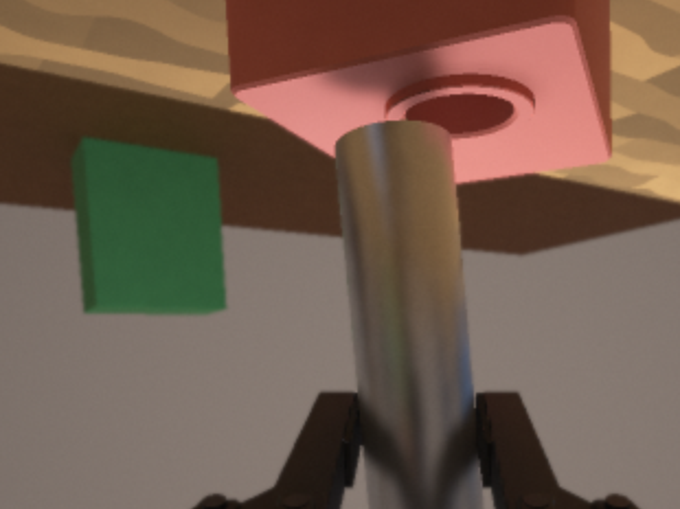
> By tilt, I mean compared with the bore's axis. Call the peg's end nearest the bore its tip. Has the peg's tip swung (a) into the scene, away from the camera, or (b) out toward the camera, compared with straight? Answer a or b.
a

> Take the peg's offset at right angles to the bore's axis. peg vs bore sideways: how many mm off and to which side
18.1 mm, left

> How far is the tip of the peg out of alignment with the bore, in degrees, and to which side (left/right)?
3 degrees, left

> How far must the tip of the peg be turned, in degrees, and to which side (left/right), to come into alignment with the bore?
3 degrees, right

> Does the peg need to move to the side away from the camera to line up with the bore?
Yes

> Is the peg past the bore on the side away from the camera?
No

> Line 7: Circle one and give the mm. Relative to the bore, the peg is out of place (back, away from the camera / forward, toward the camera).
Forward, toward the camera, 16.6 mm
